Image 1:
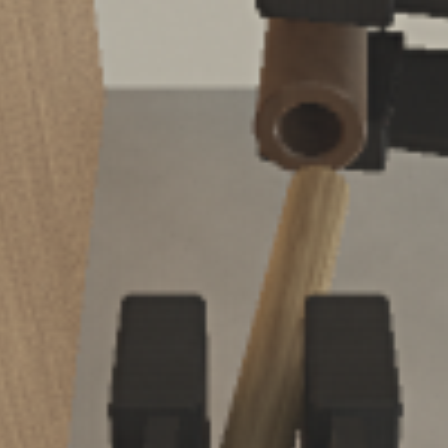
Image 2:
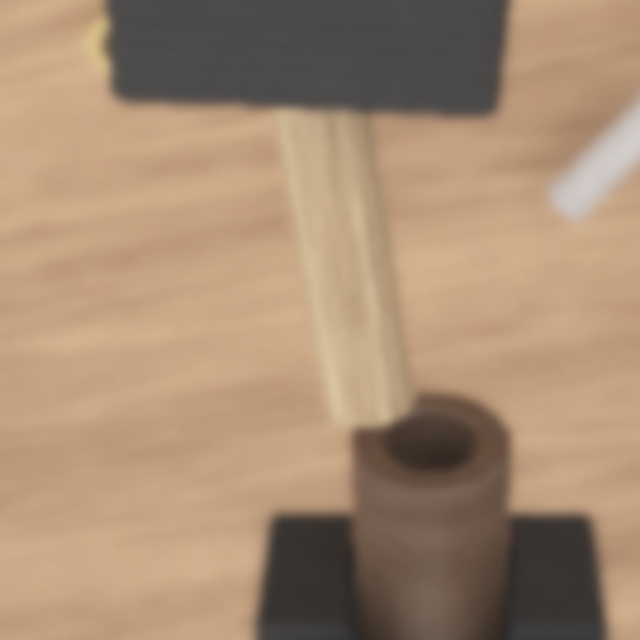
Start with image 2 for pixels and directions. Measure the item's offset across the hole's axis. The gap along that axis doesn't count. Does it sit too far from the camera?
No.

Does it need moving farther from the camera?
Yes.

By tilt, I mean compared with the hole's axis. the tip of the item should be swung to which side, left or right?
left

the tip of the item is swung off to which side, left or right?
right

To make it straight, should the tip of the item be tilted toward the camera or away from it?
The tip should be tilted 7° away from the camera.

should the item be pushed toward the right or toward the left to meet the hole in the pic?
toward the right

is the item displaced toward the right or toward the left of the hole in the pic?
toward the left

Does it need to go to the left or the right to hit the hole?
right
